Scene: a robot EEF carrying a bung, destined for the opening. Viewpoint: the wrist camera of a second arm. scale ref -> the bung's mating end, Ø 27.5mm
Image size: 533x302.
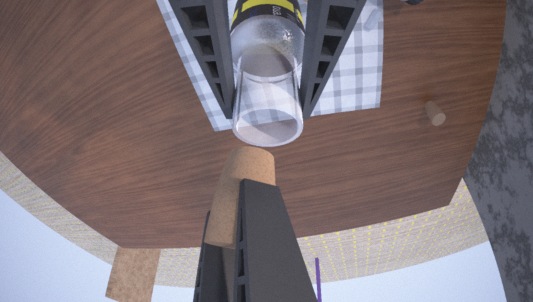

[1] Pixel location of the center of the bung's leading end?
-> (251, 157)
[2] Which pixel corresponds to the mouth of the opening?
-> (267, 128)
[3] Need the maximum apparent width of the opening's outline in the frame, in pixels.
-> 62
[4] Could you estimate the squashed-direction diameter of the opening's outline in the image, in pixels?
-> 36
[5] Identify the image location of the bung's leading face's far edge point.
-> (252, 166)
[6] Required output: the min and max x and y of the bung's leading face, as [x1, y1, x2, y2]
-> [229, 146, 273, 166]
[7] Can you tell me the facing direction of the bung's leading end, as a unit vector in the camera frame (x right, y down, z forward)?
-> [0.11, -0.89, 0.45]
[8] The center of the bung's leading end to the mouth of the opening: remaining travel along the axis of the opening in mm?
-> 10 mm
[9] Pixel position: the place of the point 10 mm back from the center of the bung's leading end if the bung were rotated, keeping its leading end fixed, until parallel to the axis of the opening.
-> (250, 176)
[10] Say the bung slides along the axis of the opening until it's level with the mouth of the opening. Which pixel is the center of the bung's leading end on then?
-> (252, 139)
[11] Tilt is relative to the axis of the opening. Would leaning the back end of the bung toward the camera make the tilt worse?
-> No
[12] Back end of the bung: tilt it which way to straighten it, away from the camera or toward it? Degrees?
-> Toward the camera, 2°
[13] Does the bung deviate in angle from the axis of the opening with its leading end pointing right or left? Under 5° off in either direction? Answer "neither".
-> right
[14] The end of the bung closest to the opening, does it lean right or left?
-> It leans right.
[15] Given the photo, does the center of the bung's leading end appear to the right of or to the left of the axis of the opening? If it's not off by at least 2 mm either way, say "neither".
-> left
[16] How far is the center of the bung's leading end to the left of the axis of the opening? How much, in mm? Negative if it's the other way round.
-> +7
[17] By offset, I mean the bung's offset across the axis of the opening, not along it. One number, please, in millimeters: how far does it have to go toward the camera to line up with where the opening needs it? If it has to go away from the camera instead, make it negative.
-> +10 mm
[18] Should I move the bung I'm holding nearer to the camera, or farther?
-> I should move it nearer.
